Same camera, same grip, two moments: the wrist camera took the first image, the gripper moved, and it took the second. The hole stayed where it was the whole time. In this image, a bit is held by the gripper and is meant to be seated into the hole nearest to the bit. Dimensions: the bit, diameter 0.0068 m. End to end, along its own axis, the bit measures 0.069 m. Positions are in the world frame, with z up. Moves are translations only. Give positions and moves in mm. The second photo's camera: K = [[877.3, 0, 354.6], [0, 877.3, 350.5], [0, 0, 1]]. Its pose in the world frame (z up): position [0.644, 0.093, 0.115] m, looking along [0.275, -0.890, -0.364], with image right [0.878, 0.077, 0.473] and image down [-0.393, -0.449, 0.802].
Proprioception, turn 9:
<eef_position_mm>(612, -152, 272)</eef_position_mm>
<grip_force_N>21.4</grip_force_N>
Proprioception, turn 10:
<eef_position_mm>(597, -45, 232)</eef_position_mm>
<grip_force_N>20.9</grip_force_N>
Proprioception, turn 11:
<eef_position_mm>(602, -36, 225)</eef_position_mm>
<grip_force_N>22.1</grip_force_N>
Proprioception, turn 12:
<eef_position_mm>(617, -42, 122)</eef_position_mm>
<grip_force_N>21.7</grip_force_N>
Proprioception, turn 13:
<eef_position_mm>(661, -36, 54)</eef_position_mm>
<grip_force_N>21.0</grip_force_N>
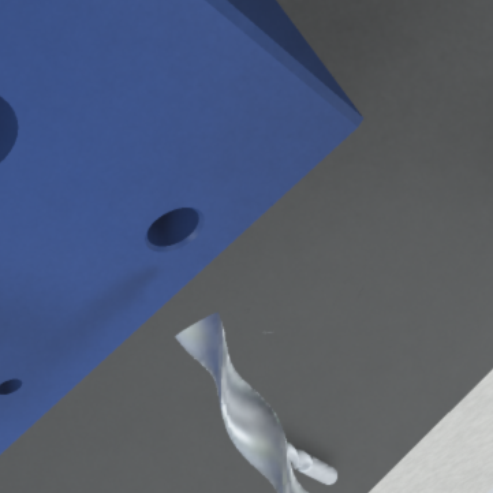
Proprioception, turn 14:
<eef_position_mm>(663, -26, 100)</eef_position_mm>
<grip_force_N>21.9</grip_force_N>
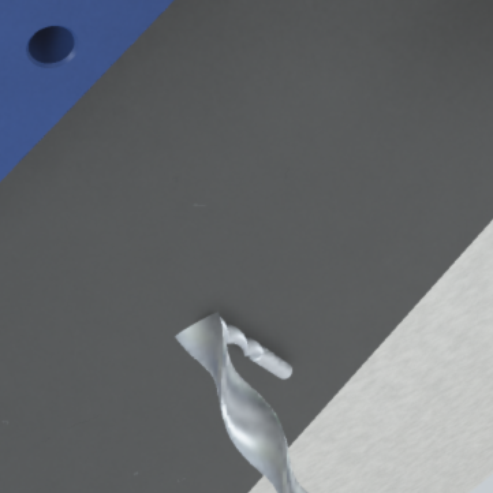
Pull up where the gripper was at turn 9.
(612, -152, 272)
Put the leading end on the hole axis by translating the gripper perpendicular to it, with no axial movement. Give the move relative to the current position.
(0, -1, 0)
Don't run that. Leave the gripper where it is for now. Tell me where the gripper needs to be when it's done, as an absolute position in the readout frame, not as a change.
(663, -26, 100)
